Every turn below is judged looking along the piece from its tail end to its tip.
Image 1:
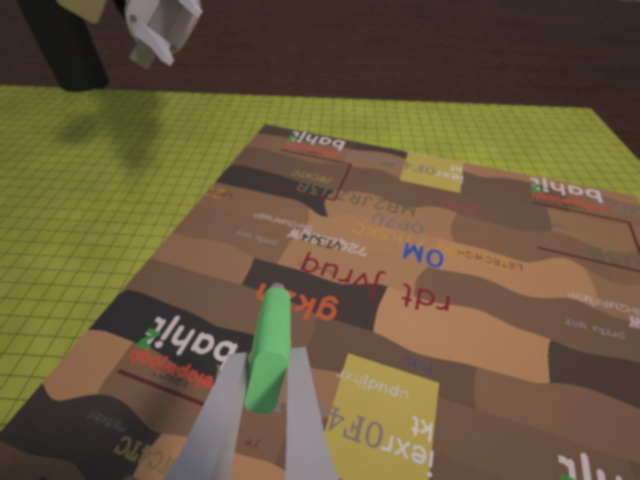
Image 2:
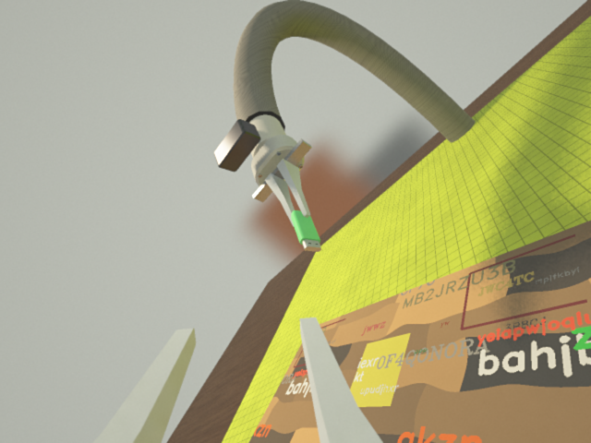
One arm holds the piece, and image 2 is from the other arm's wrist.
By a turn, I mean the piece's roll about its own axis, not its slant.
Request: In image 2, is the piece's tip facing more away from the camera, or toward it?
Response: Toward

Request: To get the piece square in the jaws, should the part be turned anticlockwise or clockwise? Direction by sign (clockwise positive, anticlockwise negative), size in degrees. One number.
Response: -17.7
